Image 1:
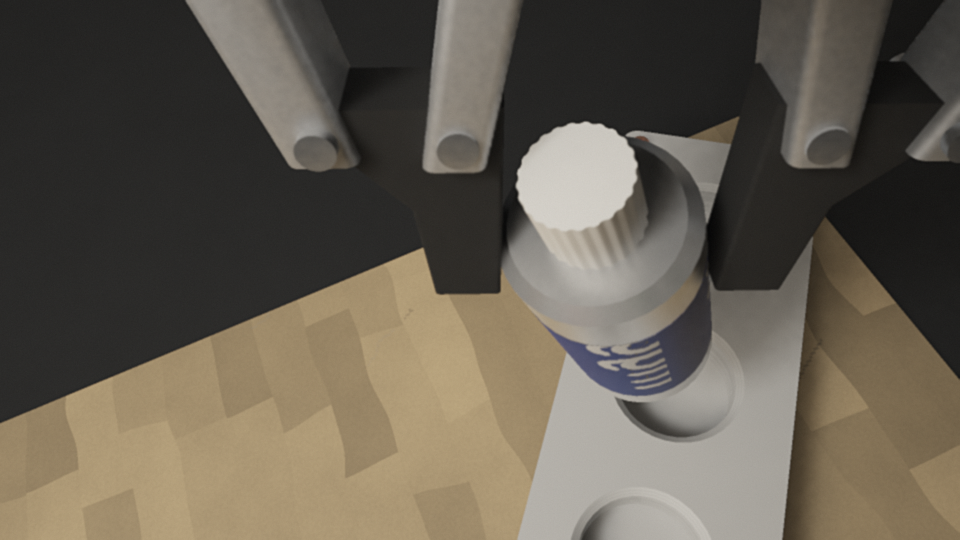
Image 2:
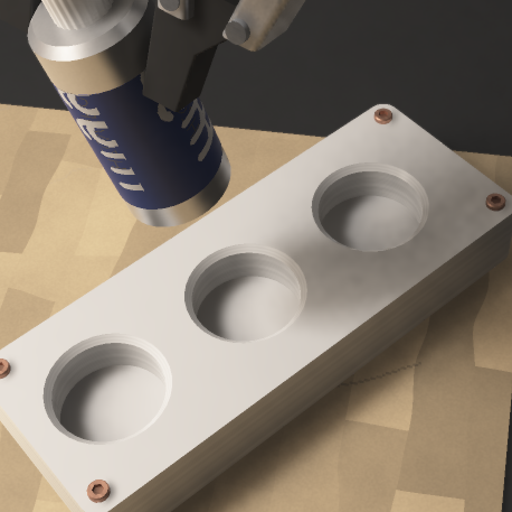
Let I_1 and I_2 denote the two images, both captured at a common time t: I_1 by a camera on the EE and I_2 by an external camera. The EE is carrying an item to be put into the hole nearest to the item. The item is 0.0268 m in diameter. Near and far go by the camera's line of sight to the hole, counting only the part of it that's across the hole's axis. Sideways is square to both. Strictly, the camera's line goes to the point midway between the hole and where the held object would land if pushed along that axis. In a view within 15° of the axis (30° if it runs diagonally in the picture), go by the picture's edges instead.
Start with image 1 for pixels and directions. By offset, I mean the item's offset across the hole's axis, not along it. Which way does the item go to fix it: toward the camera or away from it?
Away from the camera, 8.8 mm.
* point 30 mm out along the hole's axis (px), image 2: (236, 219)
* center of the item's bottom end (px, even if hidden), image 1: (642, 337)
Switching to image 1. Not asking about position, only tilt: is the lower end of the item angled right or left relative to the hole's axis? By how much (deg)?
right, 8°
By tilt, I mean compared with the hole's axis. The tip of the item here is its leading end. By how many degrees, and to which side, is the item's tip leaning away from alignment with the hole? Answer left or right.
8 degrees, right
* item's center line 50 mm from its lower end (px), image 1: (603, 243)
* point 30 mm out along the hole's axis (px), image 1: (693, 330)
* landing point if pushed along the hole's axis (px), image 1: (630, 398)
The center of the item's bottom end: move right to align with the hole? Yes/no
yes
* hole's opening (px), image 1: (676, 377)
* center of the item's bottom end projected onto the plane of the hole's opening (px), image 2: (198, 285)
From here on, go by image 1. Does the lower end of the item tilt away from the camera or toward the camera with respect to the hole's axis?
away
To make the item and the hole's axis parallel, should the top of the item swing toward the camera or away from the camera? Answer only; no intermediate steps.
away
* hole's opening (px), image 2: (245, 291)
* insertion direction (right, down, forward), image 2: [0.06, 0.61, 0.79]
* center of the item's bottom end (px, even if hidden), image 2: (181, 188)
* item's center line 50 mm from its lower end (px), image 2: (98, 35)
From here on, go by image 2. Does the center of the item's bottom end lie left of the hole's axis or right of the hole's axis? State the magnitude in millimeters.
left, 12.2 mm
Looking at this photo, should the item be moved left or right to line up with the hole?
It should be moved right.
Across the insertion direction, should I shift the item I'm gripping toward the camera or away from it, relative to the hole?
I should shift it toward the camera.
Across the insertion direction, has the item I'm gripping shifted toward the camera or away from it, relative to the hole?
It has shifted away from the camera.
